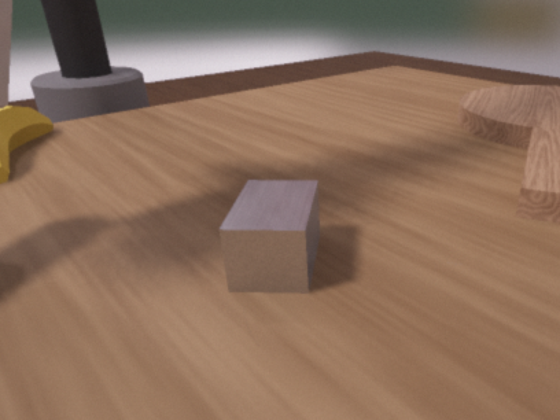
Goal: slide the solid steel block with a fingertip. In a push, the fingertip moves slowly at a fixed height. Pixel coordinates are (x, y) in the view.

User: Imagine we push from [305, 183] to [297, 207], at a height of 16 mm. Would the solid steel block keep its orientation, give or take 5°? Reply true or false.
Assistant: false
